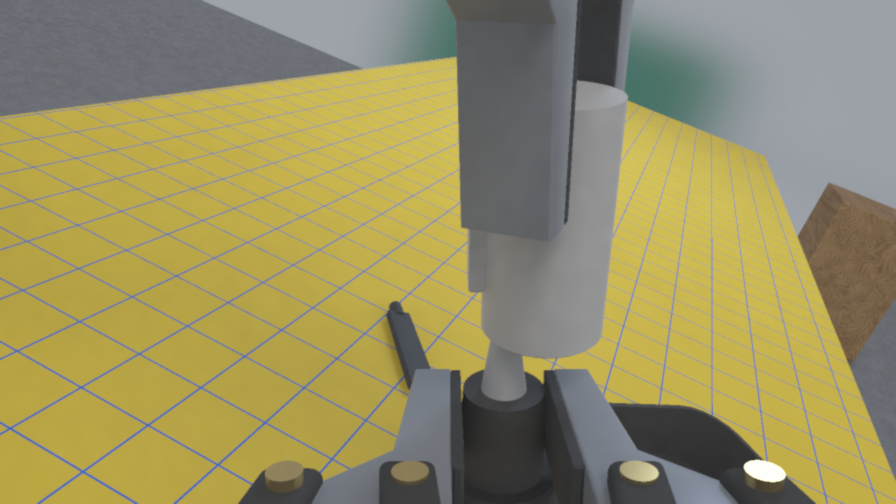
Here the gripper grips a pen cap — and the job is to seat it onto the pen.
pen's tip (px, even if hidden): x=505, y=332
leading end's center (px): x=540, y=326
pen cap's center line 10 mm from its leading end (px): x=544, y=270
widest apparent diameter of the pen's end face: 28 px
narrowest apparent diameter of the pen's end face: 13 px
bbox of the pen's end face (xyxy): [491, 326, 519, 339]
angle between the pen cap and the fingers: 3°
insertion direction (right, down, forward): [0.00, 0.93, 0.37]
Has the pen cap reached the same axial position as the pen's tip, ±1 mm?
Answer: yes
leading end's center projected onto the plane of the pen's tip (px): x=540, y=330
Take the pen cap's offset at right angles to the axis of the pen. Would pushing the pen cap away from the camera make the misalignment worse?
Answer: Yes
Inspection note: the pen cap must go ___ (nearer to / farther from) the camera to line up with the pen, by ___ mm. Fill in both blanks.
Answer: Nearer to, 2 mm
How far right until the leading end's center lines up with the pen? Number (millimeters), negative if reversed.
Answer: -6
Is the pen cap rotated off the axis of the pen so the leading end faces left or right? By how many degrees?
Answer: left, 1°
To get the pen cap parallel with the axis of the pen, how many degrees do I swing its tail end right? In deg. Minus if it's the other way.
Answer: -1
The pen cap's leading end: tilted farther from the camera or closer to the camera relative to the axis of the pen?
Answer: farther
